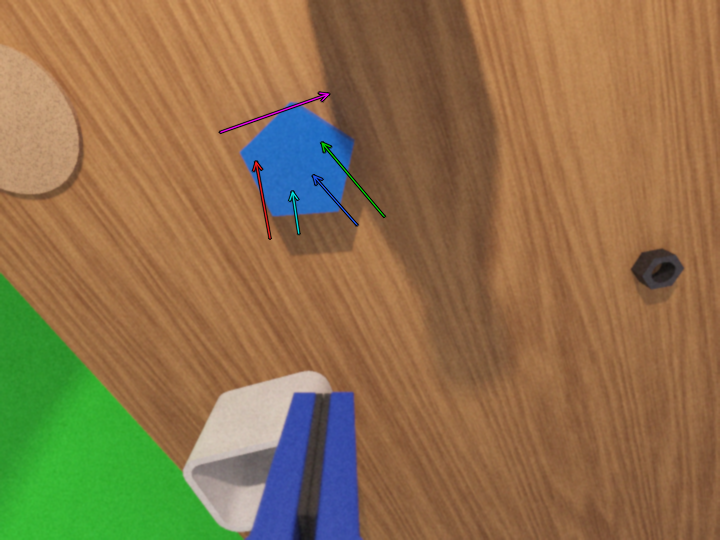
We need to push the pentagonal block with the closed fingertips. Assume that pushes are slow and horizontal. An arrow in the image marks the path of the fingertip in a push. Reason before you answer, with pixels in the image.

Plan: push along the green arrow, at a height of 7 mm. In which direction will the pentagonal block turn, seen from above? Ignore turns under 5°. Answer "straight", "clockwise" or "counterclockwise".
Center of mass: [302, 164]
Path: [384, 216] to [322, 143]
Looking along the push, its line passes 18 mm right of the center of mass.
Pushing on the right turns it counterclockwise.
Answer: counterclockwise
